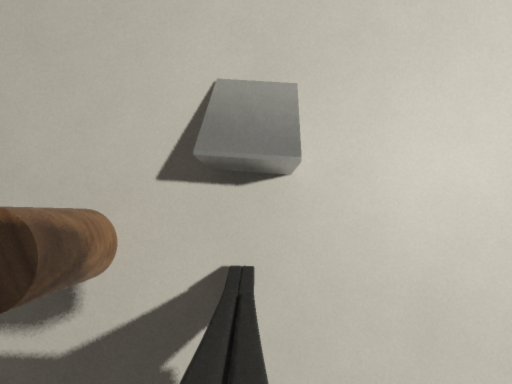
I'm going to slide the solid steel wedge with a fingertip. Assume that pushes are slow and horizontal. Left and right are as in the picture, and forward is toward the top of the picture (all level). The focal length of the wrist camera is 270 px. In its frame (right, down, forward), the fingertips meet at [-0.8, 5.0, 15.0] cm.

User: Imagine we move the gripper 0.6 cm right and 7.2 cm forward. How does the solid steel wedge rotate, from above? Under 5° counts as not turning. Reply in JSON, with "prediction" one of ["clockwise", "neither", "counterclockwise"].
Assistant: {"prediction": "neither"}

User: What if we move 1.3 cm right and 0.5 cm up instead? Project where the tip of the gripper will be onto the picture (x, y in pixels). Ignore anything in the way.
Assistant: [266, 283]

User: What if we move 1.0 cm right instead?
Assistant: [259, 281]

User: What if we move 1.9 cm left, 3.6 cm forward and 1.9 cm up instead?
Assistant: [200, 216]
